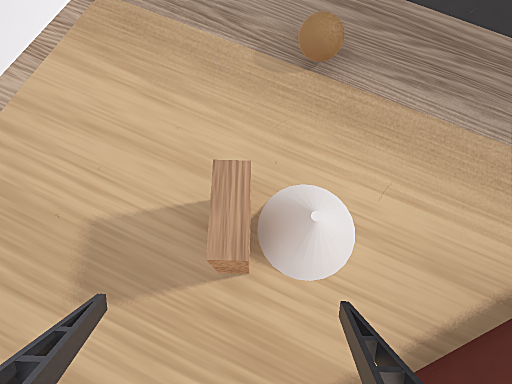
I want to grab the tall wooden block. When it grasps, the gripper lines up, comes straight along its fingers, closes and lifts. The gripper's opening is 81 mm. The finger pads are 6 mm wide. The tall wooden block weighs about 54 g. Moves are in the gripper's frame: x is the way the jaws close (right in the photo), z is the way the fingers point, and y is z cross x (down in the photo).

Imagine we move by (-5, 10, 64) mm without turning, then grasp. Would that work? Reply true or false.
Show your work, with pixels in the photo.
Open fingertips: (152, 248) and (300, 253)
Their height above the table: 65 mm
Way in: clear.
The fingers overlap it by 7 mm from their tips.
Width at the pads: 21 mm
Once gripped, the pads press on it head-on.
Weight: about 54 g
Center of mass: (233, 222)
The pads can hold that.
Answer: true
